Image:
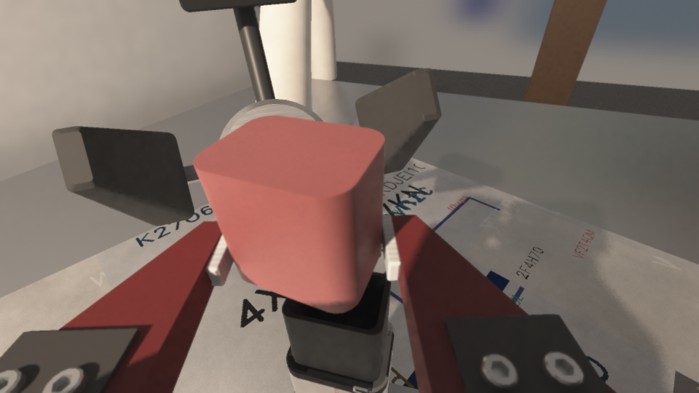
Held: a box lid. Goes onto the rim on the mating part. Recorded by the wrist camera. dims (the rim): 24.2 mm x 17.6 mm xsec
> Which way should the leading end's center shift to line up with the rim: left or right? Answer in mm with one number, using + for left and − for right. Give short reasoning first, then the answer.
Leading end at (311, 257), rim at (338, 293)
Gap along the axis ≈ 10.6 mm
Pushed straight on, it lands at (316, 287)
Its miss has a component of 21.7 px left
Scale that way ≈ 4.05 px/mm
Offset = 21.7 / 4.05 = 5.4 mm
So: -5.4

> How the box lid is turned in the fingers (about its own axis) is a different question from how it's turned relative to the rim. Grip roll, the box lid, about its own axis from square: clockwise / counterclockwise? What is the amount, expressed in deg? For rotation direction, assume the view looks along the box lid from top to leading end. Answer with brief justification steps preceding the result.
Across its leading end, its midline runs from (260, 241) to (371, 275)
Square in the fingers, that would run from (249, 260) to (374, 254)
So it's rolled about 24° clockwise
So: clockwise, 24 deg

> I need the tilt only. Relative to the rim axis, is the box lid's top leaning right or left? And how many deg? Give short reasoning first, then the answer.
Leading end at (311, 257)
20 mm back along its center line: (299, 187)
If it were straight, that would be at (301, 184)
The difference has a component of 2.6 px left
At about 5.24 px/mm, that's 2.6 / 5.24 = 0.5 mm
Its top leans asin(0.5 / 20) = 1° that way, so its leading end points right
So: left, 1 deg

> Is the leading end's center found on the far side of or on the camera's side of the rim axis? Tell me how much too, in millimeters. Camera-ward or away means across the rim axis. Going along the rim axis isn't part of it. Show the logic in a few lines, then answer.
Leading end at (311, 257), rim at (338, 293)
Gap along the axis ≈ 10.6 mm
Pushed straight on, it lands at (316, 287)
Its miss has a component of 9.5 px away from the camera
Scale that way ≈ 3.29 px/mm
Offset = 9.5 / 3.29 = 2.9 mm
So: far side, 2.9 mm

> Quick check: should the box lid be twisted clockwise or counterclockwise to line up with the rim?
counterclockwise

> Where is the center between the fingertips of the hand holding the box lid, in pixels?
(311, 224)

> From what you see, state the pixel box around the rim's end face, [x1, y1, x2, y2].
[277, 259, 392, 337]
